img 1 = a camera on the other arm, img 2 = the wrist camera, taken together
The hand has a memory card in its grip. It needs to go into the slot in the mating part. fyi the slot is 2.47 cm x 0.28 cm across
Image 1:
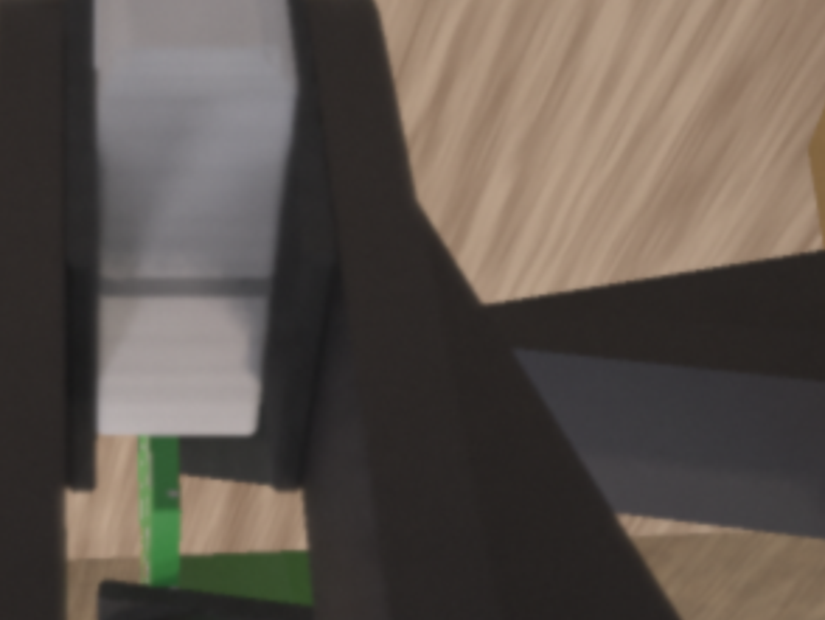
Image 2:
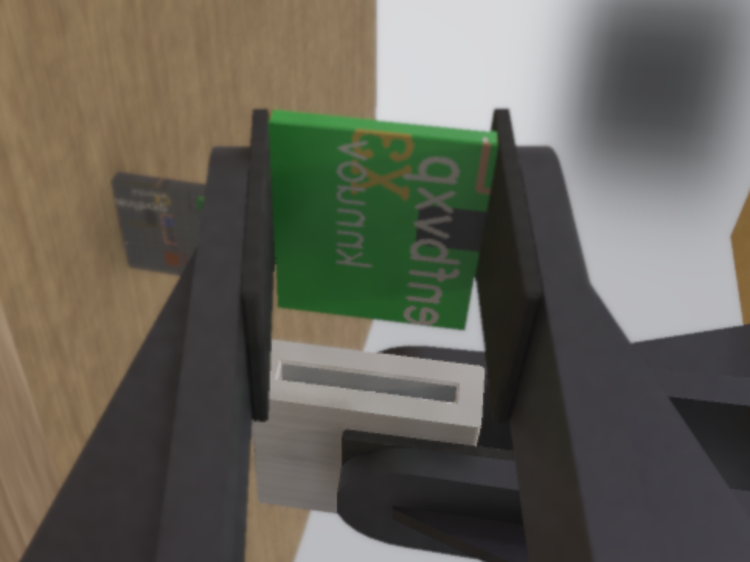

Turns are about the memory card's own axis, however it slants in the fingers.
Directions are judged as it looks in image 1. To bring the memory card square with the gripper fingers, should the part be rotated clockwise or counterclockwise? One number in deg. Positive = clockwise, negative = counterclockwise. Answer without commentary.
9
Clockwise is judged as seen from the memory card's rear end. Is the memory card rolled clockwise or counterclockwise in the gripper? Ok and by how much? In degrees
9° clockwise
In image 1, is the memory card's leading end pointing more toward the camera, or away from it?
Toward
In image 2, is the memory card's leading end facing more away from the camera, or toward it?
Away
